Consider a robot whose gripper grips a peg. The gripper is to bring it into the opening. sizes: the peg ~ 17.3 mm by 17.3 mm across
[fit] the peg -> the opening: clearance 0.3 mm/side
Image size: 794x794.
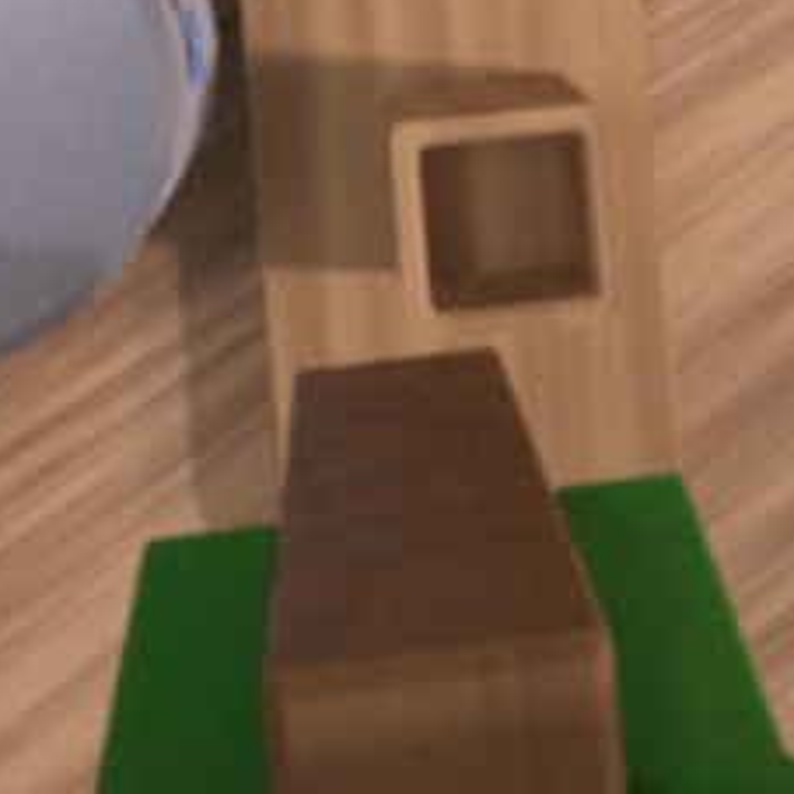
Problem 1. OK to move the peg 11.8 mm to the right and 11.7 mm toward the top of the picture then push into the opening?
Yes. It's already straight, so go ahead.
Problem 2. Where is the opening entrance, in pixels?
(506, 222)
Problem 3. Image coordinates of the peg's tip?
(404, 460)
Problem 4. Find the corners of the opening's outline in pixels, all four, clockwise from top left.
(416, 147), (581, 130), (596, 297), (430, 316)
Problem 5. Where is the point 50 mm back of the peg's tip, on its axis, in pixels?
(436, 703)
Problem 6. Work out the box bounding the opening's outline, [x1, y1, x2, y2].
[416, 130, 596, 316]
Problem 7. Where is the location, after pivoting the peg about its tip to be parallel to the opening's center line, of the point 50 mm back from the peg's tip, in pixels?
(425, 728)
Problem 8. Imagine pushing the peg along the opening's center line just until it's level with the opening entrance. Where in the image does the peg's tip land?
(395, 336)
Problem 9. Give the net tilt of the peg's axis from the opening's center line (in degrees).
2 degrees
